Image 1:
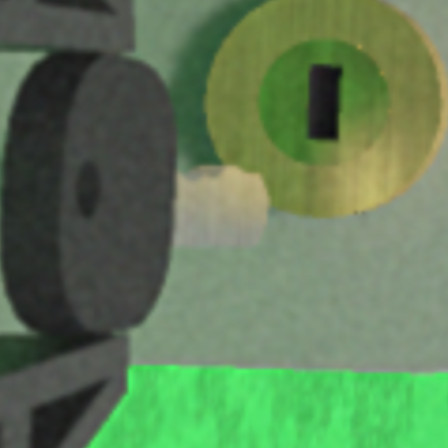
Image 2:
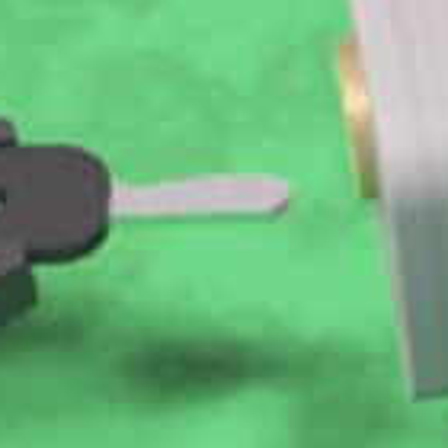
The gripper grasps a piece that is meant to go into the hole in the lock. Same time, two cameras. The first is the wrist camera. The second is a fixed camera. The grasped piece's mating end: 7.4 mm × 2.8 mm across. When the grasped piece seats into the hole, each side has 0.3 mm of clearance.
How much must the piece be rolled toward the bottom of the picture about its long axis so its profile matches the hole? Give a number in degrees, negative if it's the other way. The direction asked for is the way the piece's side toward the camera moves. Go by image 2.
2
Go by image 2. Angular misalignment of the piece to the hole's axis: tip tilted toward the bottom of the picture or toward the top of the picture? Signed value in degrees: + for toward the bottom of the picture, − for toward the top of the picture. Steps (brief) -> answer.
Tip at [290, 197]
30 mm back along its center line: [78, 203]
If it were straight, that would be at [80, 230]
The difference has a component of 27.1 px toward the top of the picture
At about 7.0 px/mm, that's 27.1 / 7.0 = 3.9 mm
Its rear end leans asin(3.9 / 30) = 7° that way, so its tip points toward the bottom of the picture
Final answer: 7
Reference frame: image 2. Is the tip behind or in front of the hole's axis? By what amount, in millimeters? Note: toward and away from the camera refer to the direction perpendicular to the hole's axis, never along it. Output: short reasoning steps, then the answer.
Image 2: tip at [290, 197], hole at [347, 121]
Image 1: tip at [253, 208], hole at [324, 102]
Let g be the gap along the axis, d the offset away from image 2's camera, and s the offset downward in image 2
s ≈ 9.7 mm
In image 2 it looks 9.8 mm out along the axis: 1.0 g + 0.03 d = 9.8
In image 1 it looks 10.3 mm across the axis (down is positive): -0.69 d + 0.73 s = 10.3
Solving: g = 9.9 mm, d = -4.7 mm
Final answer: 4.7 mm in front
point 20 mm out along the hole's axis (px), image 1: [244, 102]
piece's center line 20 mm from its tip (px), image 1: [175, 200]
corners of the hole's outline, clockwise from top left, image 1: [310, 63], [342, 65], [338, 141], [306, 139]
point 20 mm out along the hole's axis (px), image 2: [209, 142]
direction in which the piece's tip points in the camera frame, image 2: [0.99, -0.03, 0.16]
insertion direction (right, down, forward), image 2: [0.97, -0.16, 0.16]
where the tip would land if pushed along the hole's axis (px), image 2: [358, 186]
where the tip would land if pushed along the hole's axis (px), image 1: [292, 201]
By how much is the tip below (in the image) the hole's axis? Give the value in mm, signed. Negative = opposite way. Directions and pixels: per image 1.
10.0
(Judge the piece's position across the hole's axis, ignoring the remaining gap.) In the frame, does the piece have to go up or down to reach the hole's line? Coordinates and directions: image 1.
It has to go up in the frame.
